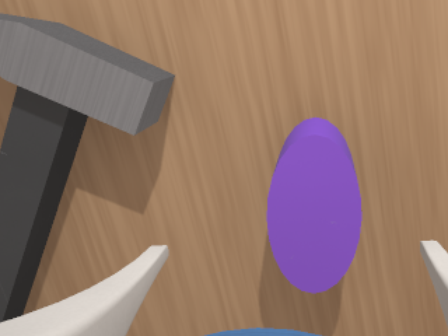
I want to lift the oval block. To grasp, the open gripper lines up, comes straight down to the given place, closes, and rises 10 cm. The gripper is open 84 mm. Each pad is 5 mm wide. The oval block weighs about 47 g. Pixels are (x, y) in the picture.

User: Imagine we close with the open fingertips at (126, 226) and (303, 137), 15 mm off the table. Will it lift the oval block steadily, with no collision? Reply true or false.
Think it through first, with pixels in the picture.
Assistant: Way in: a finger hits the oval block at (314, 146).
Answer: false
